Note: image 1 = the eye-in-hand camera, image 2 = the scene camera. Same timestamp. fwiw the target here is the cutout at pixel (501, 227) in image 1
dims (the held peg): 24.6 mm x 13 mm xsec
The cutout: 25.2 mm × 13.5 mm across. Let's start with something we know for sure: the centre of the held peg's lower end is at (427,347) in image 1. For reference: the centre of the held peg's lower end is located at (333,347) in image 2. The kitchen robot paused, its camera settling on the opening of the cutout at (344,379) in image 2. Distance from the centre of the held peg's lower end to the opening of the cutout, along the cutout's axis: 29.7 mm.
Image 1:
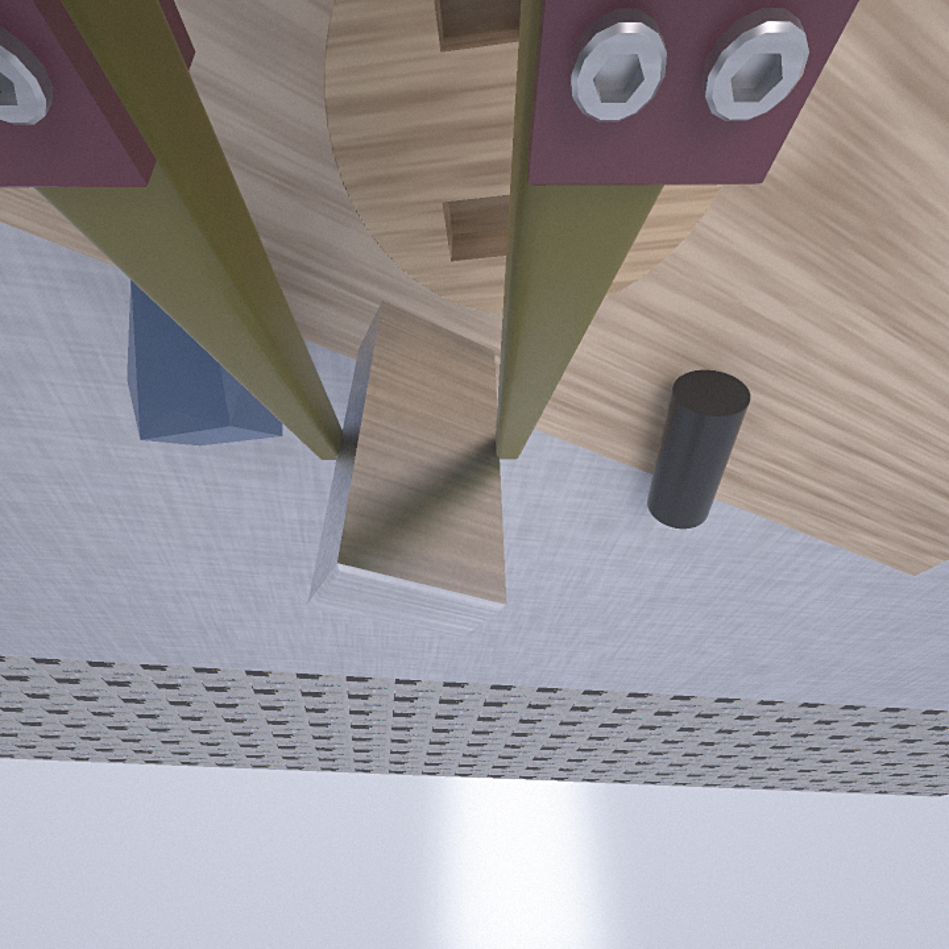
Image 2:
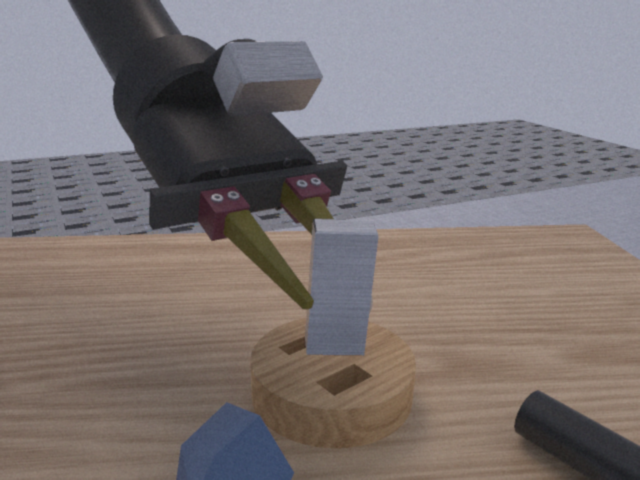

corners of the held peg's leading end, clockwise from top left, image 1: (384,302), (490,349), (463,387), (363,345)
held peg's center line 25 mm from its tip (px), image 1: (420,437)
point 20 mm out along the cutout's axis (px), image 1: (504,269)
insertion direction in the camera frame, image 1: [0.00, -0.74, 0.68]
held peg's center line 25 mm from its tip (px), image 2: (338,297)
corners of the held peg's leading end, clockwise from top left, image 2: (306,339), (358,339), (362,355), (307,354)
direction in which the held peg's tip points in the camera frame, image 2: [-0.07, 0.90, 0.42]
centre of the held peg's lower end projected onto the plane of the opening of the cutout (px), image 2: (331,403)
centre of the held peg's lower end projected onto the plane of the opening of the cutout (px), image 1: (434,277)
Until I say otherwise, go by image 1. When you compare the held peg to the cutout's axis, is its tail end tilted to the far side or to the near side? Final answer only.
far side
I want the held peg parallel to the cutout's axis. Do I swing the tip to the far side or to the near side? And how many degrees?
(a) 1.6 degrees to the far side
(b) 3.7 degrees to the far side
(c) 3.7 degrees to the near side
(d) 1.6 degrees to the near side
b
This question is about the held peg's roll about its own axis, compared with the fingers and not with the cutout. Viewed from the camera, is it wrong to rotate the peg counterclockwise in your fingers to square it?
No
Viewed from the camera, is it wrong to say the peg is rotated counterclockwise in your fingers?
Yes
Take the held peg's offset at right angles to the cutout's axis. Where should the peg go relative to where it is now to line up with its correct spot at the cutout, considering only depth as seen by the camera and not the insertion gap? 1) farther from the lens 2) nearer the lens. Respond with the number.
2
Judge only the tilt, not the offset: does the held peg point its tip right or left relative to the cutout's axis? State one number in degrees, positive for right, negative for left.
-0.8
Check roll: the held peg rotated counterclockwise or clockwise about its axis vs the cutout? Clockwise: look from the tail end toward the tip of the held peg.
clockwise
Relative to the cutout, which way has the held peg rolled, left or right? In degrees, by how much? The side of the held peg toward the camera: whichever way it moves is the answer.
35.5 degrees right
